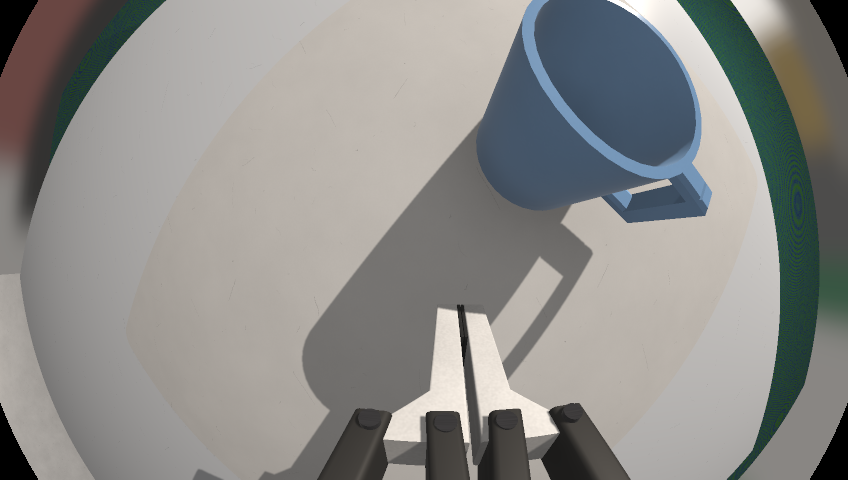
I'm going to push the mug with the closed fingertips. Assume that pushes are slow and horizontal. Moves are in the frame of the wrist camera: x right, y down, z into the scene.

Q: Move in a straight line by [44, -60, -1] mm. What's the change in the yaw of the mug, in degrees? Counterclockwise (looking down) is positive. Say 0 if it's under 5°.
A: 0

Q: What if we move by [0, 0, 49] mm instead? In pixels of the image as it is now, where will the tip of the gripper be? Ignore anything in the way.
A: [447, 293]
